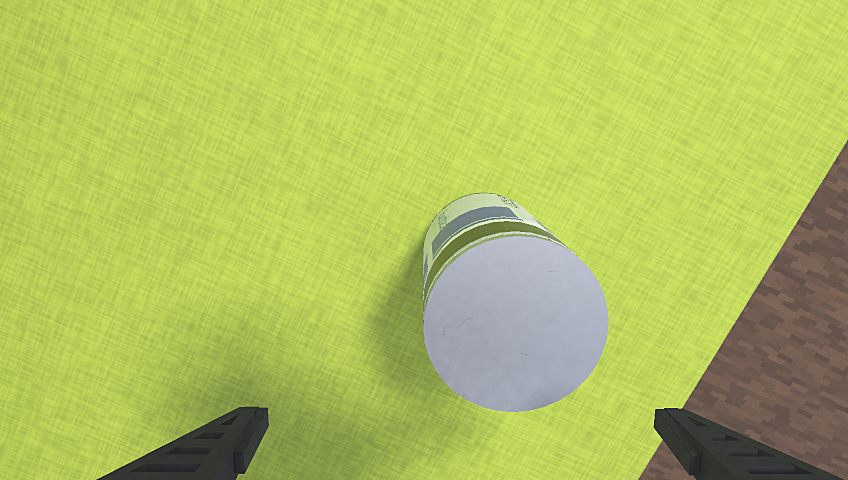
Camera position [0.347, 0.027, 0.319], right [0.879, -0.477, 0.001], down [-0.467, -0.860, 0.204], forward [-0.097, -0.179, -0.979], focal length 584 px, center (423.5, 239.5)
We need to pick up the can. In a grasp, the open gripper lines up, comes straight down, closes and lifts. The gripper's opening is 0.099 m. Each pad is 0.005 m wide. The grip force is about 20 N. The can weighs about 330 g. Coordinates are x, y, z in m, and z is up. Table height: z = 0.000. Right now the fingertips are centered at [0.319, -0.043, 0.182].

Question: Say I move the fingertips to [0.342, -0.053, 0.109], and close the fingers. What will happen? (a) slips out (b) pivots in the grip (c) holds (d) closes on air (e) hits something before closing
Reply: c

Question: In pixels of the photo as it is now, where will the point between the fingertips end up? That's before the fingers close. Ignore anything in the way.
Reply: [514, 315]

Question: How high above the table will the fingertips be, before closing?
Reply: 0.109 m

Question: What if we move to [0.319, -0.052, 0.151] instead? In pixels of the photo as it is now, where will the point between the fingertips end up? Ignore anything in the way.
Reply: [468, 391]

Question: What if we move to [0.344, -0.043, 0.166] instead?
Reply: [536, 349]
